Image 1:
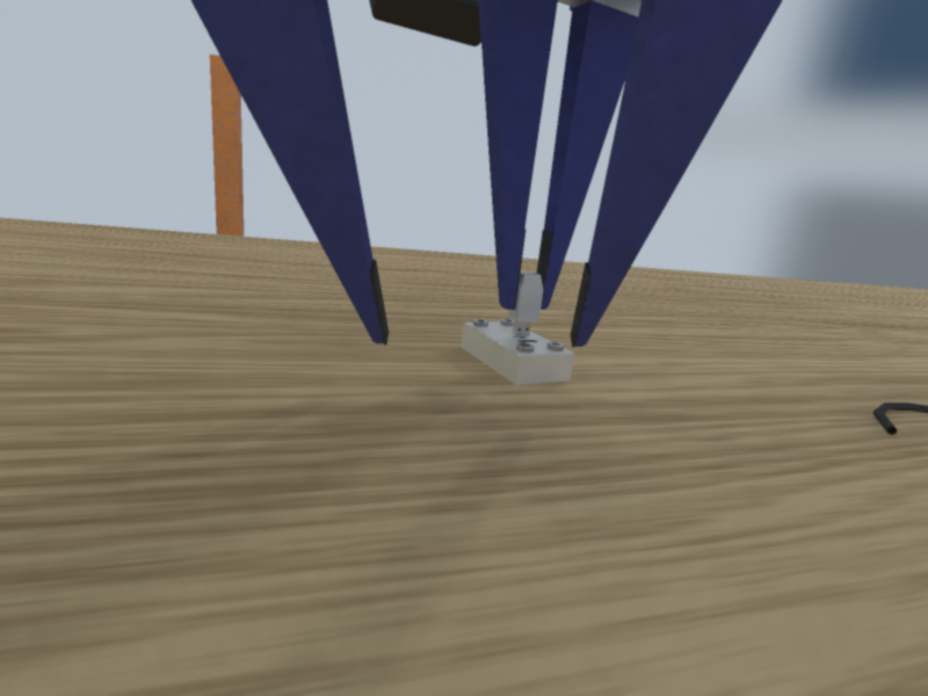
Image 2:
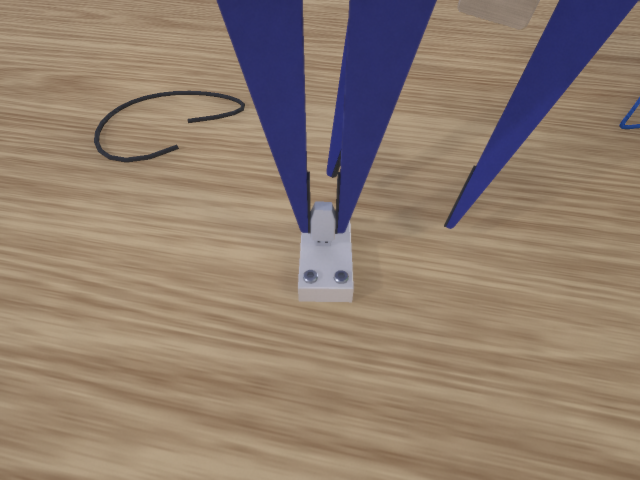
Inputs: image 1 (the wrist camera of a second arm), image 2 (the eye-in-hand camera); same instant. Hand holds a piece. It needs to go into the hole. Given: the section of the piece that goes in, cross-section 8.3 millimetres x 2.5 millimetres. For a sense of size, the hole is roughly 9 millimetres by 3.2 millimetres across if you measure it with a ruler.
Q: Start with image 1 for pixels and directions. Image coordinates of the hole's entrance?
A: (528, 341)

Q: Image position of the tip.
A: (520, 336)

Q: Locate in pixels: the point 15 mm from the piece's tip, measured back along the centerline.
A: (525, 300)

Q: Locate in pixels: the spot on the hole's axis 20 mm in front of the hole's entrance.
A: (535, 292)

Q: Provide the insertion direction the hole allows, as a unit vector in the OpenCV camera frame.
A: [-0.11, 0.95, 0.29]

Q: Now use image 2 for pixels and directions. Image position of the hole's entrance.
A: (322, 236)

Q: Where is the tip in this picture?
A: (322, 244)

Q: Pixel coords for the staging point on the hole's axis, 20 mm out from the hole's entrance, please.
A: (323, 207)

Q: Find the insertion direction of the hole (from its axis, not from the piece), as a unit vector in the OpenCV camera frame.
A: [0.00, 0.66, 0.75]

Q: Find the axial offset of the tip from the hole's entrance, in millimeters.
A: 0.4

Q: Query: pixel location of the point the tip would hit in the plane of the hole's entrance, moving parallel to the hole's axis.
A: (322, 245)

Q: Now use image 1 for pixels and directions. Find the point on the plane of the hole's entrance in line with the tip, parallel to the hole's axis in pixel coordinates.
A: (520, 337)

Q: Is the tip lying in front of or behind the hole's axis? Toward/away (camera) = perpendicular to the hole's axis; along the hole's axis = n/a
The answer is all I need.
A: behind

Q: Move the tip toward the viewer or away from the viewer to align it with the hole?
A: toward

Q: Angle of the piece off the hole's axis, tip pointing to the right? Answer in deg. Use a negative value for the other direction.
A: 0

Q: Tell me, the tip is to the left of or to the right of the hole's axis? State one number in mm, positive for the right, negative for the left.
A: -3.3

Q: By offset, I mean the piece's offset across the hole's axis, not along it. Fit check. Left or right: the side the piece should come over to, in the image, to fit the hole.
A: Right

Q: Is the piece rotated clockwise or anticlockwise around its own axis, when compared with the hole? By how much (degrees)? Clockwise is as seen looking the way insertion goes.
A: 0°

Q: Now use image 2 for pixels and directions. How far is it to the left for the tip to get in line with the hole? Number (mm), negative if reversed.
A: -0.1
